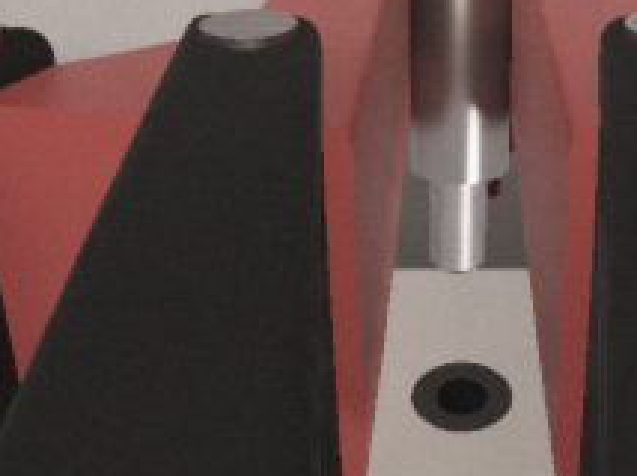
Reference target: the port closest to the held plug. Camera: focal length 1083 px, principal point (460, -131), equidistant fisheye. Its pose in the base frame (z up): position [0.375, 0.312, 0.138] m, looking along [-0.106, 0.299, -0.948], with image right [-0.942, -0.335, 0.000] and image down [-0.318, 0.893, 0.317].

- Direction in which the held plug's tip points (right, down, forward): [-0.01, 0.99, 0.12]
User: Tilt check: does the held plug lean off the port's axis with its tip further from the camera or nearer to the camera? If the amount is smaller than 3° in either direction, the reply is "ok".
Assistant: Nearer
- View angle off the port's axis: 43.6°
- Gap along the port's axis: 21 mm
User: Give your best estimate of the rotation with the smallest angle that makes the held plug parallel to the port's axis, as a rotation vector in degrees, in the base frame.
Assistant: [-11, -4, 1]
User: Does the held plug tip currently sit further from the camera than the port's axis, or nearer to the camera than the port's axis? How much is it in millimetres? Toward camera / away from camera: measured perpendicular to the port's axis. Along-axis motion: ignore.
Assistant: Nearer, 2 mm
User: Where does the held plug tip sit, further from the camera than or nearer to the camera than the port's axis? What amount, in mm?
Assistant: Nearer, 2 mm
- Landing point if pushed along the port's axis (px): (457, 406)
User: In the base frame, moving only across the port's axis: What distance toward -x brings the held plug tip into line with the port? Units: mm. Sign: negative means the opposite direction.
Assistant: 0
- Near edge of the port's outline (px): (461, 414)
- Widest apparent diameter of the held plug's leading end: 38 px
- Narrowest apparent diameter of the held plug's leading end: 17 px
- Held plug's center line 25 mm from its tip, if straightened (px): (457, 47)
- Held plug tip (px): (457, 264)
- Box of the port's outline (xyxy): [435, 378, 488, 414]
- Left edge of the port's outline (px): (435, 396)
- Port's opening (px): (461, 396)
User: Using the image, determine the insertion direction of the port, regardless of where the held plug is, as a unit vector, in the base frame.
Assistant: [-0.34, 0.94, 0.00]
